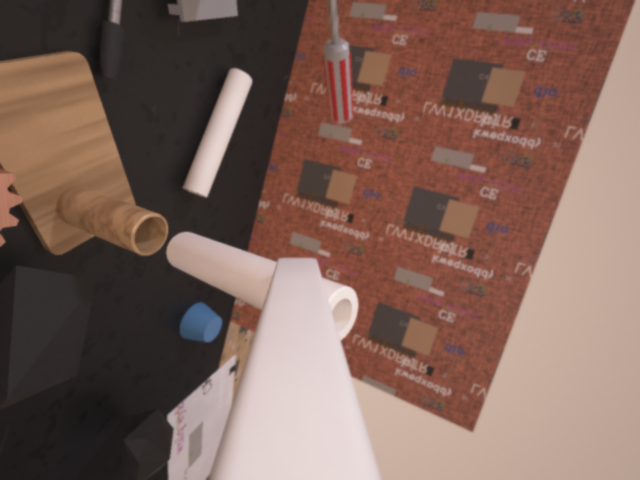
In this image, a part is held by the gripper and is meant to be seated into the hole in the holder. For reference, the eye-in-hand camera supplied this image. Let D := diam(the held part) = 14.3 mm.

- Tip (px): [185, 250]
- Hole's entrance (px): [151, 235]
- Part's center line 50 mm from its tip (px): [271, 286]
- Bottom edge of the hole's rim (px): [142, 252]
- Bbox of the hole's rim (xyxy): [134, 216, 166, 253]
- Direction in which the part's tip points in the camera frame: [-0.75, -0.20, 0.64]
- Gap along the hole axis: 15.2 mm
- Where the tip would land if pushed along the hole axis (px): [155, 238]

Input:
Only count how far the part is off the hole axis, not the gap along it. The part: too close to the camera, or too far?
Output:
Too far

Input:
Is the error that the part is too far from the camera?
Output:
Yes

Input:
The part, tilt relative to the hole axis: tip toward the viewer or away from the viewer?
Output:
Away

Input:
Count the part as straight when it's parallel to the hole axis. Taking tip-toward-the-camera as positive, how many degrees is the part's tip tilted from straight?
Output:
-20.6 degrees
